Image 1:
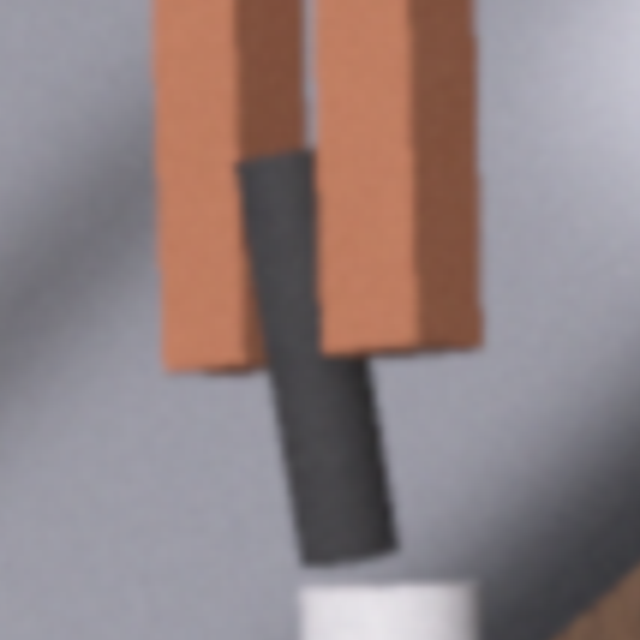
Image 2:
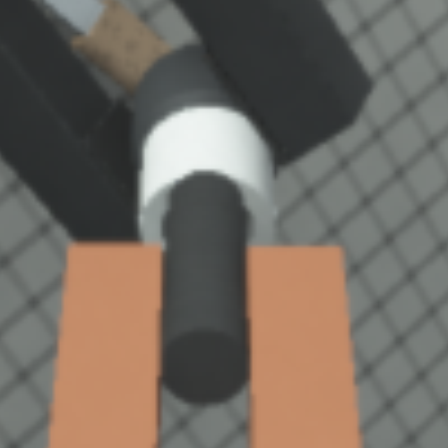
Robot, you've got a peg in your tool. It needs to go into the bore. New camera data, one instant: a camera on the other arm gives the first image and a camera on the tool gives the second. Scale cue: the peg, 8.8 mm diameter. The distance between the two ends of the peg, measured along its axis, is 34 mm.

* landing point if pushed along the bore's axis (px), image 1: (350, 588)
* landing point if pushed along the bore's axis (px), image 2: (205, 189)

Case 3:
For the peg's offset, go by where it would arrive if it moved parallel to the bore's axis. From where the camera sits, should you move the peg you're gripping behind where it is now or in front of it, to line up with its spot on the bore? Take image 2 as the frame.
Behind

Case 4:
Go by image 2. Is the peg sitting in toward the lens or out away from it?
in
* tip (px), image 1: (349, 556)

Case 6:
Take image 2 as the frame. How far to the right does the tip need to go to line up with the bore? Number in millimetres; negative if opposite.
+0.2
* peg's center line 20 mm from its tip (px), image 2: (205, 292)
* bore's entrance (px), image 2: (207, 227)
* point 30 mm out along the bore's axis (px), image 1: (382, 245)
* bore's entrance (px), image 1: (390, 586)
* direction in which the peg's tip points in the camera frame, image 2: [0.01, -0.52, 0.85]

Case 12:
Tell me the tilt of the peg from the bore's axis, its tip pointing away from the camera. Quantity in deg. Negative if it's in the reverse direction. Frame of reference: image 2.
+12
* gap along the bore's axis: 2.8 mm
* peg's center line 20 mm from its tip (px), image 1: (312, 325)
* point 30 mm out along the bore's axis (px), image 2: (207, 413)
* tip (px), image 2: (205, 204)

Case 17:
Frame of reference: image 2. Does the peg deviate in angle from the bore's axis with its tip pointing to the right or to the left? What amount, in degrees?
0°

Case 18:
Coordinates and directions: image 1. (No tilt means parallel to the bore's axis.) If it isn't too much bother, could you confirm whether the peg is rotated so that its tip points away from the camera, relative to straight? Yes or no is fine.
Yes

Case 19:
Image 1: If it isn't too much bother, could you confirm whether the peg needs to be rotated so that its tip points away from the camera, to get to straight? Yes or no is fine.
No
